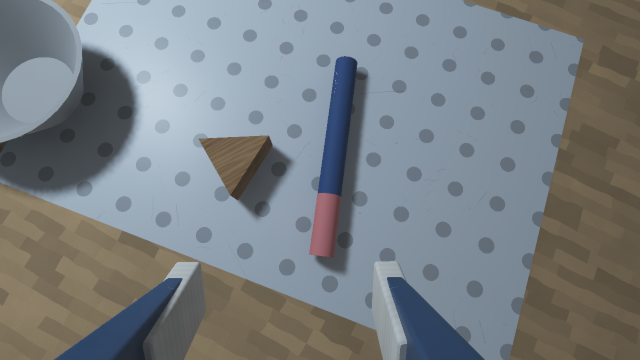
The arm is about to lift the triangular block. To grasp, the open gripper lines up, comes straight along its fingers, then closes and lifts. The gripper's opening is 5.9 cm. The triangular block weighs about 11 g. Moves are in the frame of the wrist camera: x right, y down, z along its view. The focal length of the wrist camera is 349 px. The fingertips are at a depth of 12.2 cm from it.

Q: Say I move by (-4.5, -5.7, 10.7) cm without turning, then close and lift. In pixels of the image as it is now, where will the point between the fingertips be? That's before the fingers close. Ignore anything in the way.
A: (235, 149)

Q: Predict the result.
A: It slips out of the fingers as they lift.
